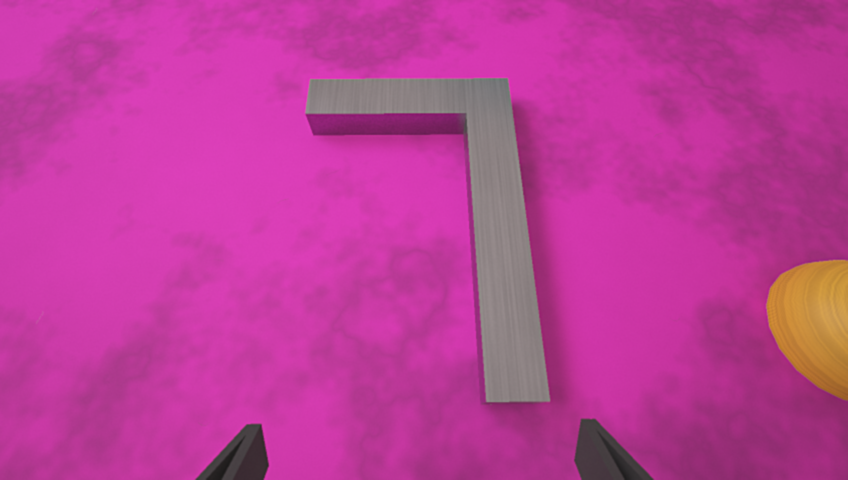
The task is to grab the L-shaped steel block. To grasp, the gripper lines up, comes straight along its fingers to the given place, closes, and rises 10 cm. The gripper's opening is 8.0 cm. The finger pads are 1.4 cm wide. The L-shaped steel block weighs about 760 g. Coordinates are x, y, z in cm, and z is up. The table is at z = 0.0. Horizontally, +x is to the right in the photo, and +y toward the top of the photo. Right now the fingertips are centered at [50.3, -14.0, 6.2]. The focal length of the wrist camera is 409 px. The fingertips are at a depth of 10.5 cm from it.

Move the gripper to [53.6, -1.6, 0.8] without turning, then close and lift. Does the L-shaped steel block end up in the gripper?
Yes.
